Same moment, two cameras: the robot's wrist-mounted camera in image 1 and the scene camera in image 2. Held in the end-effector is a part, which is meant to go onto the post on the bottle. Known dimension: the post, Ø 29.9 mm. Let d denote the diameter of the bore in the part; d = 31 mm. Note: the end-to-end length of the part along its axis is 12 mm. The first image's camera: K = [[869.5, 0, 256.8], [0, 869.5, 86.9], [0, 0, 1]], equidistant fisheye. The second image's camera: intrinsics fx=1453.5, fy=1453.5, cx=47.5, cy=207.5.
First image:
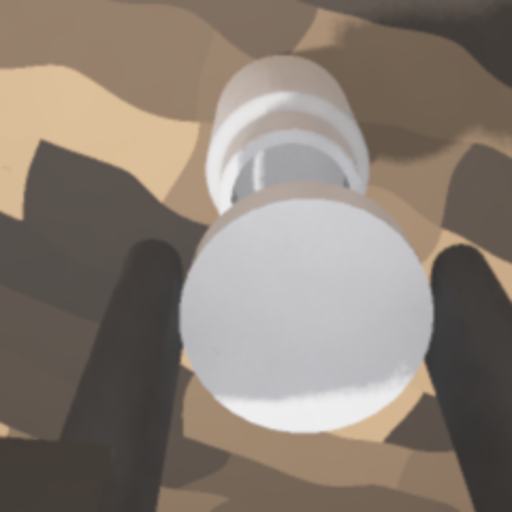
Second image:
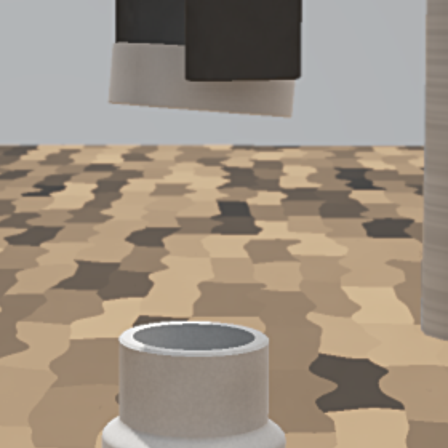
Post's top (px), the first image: (291, 201)
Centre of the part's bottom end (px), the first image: (304, 293)
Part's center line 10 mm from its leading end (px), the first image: (306, 317)
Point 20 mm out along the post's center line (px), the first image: (295, 238)
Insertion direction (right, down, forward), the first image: [0.00, -0.21, 0.98]
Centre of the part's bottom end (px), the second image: (199, 110)
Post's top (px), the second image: (193, 336)
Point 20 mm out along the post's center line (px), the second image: (194, 237)
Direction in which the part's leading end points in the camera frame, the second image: [-0.08, 0.99, 0.08]
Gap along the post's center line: 0.0452 m
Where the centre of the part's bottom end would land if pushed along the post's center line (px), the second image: (198, 336)
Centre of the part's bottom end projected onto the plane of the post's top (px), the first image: (293, 197)
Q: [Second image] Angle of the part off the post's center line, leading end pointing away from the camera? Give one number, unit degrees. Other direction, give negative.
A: -3
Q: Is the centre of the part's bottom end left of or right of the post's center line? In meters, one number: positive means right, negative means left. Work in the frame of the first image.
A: 0.0006
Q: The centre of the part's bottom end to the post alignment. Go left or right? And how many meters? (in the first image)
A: Left, 0.0006 m
